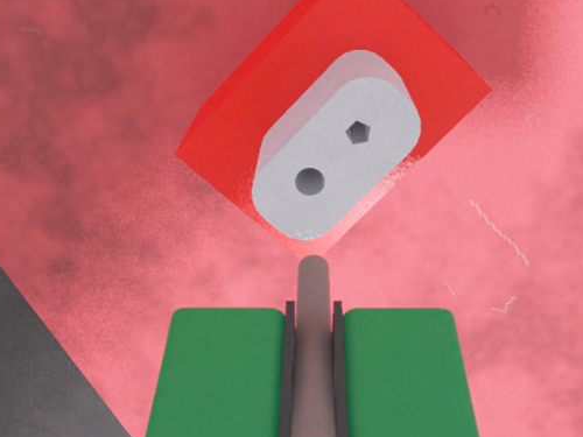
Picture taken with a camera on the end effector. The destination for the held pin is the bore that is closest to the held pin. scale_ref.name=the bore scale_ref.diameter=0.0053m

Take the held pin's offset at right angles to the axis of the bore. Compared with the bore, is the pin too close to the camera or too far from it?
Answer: Too far

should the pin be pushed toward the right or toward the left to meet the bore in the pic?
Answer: toward the left
